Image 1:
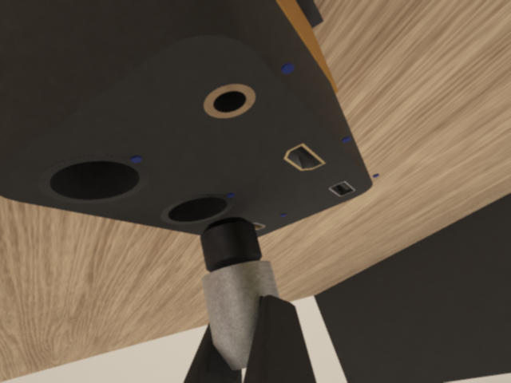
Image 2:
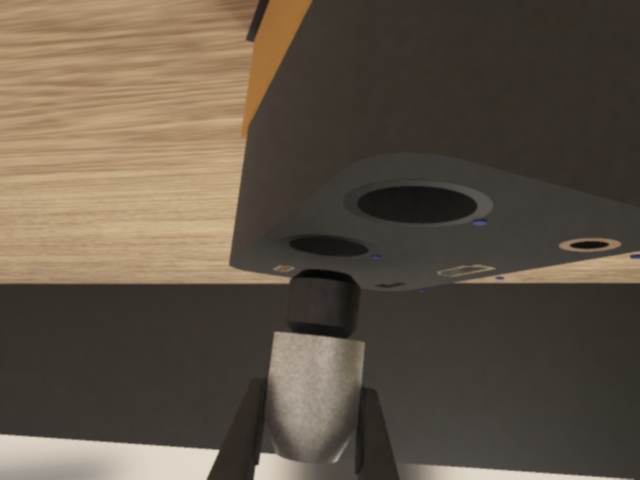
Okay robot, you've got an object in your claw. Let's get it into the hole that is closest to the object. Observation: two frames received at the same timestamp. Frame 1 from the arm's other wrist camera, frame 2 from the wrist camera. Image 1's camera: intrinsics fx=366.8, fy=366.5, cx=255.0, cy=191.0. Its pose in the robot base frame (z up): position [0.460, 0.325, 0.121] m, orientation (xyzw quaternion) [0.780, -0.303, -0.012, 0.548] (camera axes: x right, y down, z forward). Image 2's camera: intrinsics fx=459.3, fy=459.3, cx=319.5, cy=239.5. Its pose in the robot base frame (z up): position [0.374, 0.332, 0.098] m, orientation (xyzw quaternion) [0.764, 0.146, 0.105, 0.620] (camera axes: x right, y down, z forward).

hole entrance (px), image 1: (198, 210)
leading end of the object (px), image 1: (225, 224)
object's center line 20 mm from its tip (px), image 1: (241, 292)
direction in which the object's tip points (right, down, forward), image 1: [-0.24, -0.90, 0.36]
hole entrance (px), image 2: (328, 247)
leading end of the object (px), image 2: (326, 274)
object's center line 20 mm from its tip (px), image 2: (316, 365)
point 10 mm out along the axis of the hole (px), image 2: (324, 295)
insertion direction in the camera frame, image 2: [0.09, -0.97, 0.24]
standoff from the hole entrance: 4 mm
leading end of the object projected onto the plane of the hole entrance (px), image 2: (328, 255)
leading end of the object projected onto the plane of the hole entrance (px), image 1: (222, 210)
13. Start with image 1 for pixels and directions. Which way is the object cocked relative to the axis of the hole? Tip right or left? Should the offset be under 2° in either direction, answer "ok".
ok
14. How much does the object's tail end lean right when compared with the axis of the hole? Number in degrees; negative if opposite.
-1
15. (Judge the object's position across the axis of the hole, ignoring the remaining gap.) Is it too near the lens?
No
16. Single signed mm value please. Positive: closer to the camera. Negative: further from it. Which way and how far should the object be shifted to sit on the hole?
5
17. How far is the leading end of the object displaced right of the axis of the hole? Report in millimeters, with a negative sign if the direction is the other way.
7
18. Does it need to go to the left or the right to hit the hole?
left
